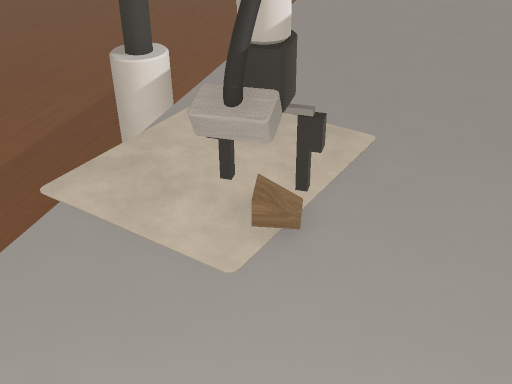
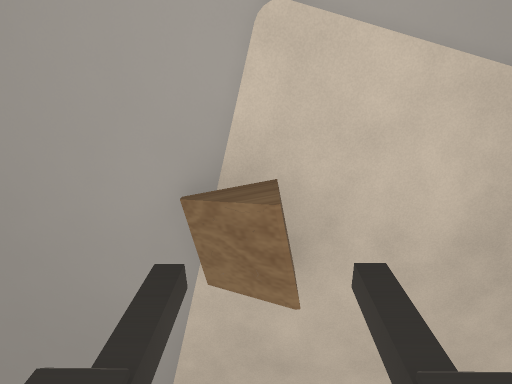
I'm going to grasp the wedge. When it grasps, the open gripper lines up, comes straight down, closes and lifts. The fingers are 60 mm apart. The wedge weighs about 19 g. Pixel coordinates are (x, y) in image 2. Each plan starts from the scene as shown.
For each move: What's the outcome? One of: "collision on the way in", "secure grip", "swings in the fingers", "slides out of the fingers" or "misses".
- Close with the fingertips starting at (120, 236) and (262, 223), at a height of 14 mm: collision on the way in
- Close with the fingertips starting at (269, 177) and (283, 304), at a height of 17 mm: secure grip
